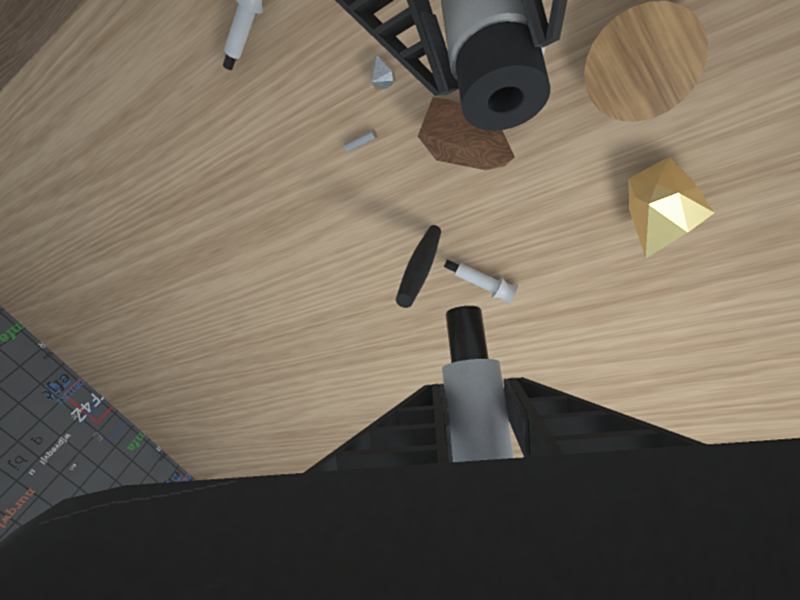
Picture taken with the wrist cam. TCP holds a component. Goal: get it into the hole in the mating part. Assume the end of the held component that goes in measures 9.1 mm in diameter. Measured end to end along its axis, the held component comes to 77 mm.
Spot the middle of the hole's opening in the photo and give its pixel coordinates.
(505, 100)
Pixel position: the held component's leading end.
(463, 311)
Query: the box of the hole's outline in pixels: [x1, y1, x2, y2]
[488, 87, 523, 113]
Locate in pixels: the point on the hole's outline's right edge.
(523, 96)
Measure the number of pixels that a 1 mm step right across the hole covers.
3.9
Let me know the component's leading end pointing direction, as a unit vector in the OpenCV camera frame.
[-0.08, -0.94, 0.33]
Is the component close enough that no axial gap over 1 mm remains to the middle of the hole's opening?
No
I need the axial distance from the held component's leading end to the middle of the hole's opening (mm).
54.5 mm
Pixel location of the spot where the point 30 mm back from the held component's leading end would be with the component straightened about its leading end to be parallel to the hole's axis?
(478, 434)
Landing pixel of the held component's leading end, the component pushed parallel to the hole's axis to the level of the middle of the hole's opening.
(441, 134)
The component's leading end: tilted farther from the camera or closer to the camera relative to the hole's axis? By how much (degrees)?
Closer, 1°
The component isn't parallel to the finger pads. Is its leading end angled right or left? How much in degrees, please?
Left, 1°
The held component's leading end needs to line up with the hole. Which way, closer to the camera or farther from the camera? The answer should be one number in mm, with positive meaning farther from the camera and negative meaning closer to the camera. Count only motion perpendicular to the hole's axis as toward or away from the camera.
-7.5
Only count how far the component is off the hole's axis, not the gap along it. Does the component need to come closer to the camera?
Yes.
